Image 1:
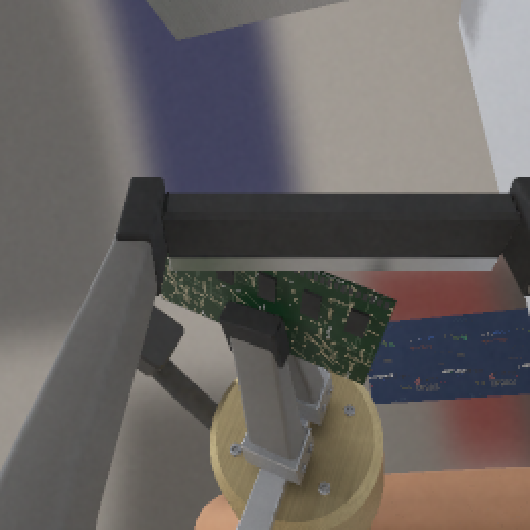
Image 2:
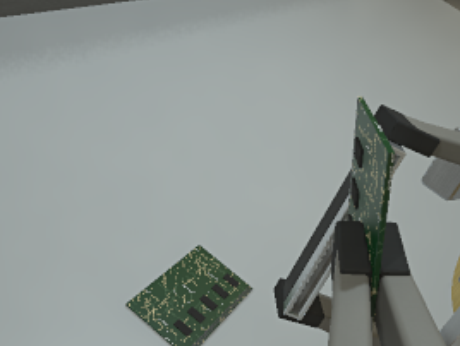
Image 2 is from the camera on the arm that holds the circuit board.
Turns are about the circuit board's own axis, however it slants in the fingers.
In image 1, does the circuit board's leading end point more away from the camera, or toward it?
toward
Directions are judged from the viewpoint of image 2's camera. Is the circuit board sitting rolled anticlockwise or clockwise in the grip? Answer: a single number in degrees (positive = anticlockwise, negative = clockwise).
0.0
